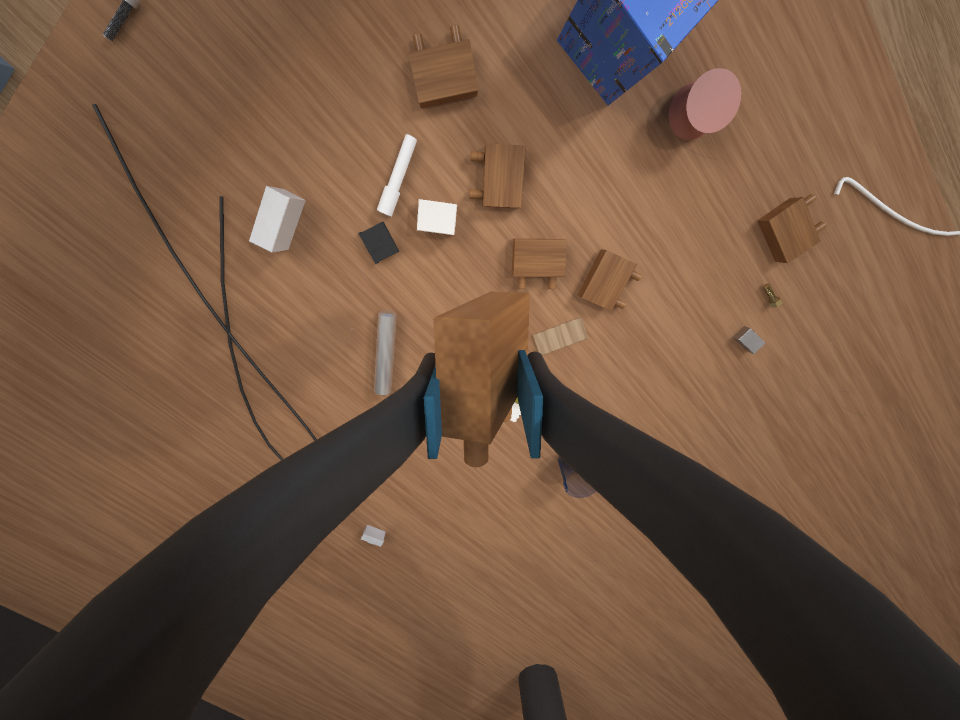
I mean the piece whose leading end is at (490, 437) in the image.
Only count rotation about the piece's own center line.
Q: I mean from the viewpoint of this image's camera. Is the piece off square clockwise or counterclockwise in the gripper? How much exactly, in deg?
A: 18° clockwise
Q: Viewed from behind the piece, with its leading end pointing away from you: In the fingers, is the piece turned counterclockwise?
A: No
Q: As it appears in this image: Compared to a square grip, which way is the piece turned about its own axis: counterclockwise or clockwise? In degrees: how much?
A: 18° clockwise
